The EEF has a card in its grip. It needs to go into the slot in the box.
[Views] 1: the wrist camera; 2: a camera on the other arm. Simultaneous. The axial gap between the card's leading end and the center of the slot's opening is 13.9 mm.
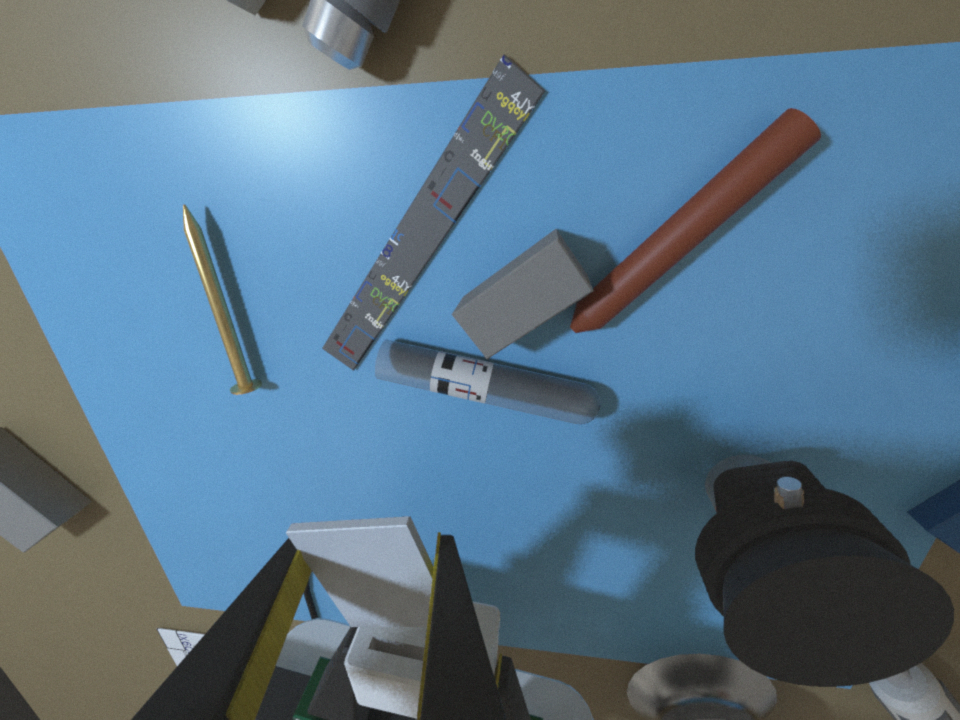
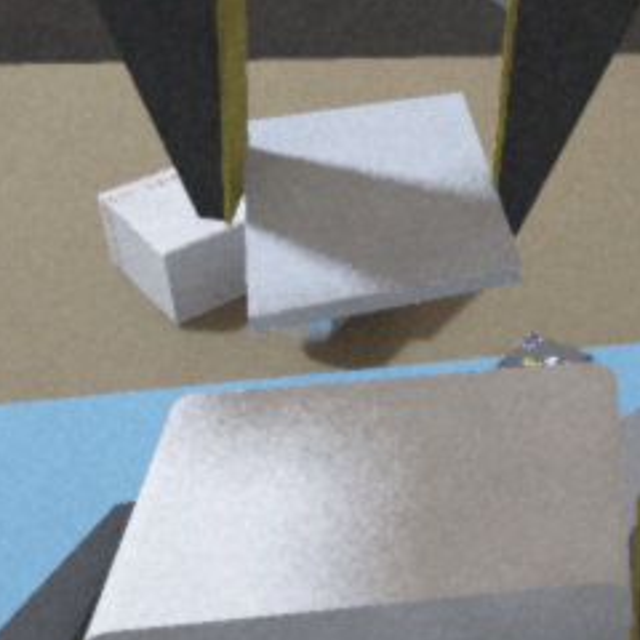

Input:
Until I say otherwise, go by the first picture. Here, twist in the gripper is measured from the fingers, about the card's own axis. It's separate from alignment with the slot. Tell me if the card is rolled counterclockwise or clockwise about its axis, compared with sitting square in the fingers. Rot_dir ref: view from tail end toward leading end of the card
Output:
Clockwise

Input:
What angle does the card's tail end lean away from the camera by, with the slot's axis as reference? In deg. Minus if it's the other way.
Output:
+6.5

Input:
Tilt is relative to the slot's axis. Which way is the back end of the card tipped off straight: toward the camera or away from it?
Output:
The back end is tipped away from the camera.

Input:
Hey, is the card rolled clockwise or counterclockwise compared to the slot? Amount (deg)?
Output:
Counterclockwise, 3.6°

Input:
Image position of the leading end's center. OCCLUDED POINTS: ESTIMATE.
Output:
(403, 622)

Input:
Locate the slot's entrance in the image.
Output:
(420, 653)

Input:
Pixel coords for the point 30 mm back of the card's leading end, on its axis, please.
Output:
(350, 531)

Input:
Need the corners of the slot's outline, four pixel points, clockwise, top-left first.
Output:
(372, 636), (473, 658), (470, 671), (367, 648)

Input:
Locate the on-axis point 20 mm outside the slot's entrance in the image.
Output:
(413, 607)

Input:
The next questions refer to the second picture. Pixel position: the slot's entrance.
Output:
(405, 423)

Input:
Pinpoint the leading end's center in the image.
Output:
(391, 299)

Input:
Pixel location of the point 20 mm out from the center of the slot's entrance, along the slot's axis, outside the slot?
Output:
(429, 257)

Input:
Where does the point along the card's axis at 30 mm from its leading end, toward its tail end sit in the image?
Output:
(357, 122)

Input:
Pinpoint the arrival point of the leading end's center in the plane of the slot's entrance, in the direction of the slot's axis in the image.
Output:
(369, 422)

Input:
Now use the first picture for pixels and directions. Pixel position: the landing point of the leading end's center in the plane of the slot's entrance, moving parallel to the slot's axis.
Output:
(408, 653)

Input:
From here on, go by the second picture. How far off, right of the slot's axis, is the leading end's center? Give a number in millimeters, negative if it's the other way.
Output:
-2.8

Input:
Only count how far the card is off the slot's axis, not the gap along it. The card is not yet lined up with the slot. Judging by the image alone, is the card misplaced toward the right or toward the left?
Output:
Toward the left
